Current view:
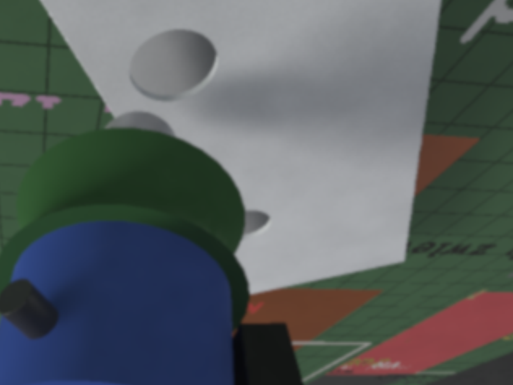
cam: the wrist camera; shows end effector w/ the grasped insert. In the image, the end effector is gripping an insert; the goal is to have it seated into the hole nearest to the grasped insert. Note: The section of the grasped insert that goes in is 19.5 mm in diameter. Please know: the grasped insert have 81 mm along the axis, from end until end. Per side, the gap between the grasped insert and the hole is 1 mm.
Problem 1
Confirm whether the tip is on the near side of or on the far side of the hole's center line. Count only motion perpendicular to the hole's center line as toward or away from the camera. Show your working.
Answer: Tip at [138, 144], hole at [173, 68]
Gap along the axis ≈ 14.0 mm
Pushed straight in, it lands at [135, 101]
Its miss has a component of 26.9 px to the far side
Scale that way ≈ 3.05 px/mm
Offset = 26.9 / 3.05 = 8.8 mm
Final answer: far side
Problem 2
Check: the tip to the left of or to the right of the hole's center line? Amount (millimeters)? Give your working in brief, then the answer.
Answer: Tip at [138, 144], hole at [173, 68]
Gap along the axis ≈ 14.0 mm
Pushed straight in, it lands at [135, 101]
Its miss has a component of 41.1 px left
Scale that way ≈ 3.97 px/mm
Offset = 41.1 / 3.97 = 10.4 mm
Final answer: left, 10.4 mm
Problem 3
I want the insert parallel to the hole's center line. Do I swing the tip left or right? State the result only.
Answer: left
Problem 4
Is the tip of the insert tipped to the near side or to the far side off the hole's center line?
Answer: far side
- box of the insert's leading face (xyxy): [102, 111, 175, 173]
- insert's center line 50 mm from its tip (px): [120, 299]
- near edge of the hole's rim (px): [171, 30]
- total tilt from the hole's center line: 16 degrees
